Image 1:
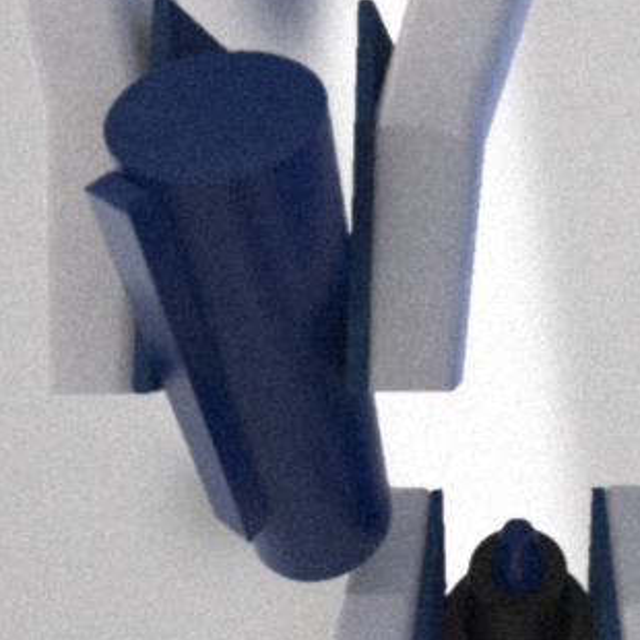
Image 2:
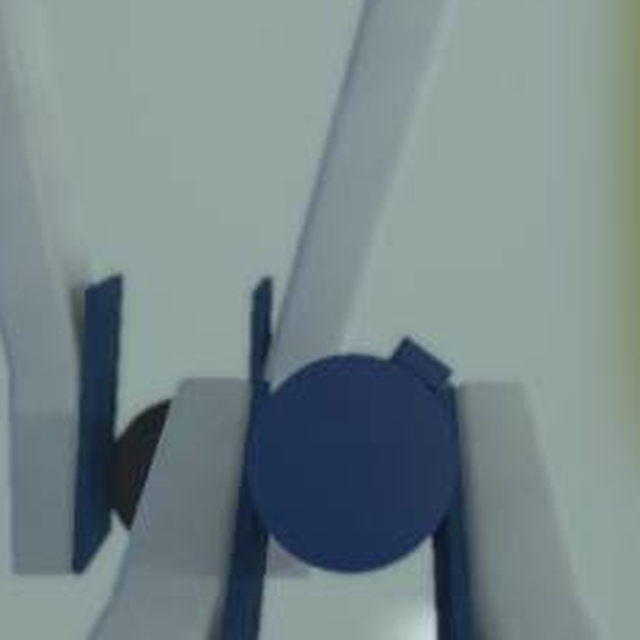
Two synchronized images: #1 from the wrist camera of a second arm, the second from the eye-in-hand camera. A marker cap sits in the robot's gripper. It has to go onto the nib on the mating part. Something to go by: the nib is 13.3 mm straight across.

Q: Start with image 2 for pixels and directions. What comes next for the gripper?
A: Swing the marker cap's rear end 7 degrees down in the image, pivoting on its leading end. Move the marker cap 22.2 mm left and 1.8 mm up in the image. Then guide it straight on.

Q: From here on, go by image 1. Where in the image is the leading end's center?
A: [322, 515]

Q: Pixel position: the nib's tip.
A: [517, 531]

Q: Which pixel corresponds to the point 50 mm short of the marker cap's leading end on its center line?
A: [238, 188]

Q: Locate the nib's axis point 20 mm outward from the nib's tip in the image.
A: [518, 409]

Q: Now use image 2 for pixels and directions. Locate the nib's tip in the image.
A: [162, 483]

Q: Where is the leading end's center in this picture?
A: [351, 500]

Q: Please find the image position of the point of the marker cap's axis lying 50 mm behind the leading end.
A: [352, 467]

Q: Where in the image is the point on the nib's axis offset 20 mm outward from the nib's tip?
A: [135, 498]

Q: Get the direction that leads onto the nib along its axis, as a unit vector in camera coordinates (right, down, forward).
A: [-0.04, 0.29, 0.96]

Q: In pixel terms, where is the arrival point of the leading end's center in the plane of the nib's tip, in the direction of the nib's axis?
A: [351, 499]

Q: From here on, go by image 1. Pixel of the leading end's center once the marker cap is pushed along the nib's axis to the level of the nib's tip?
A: [323, 521]
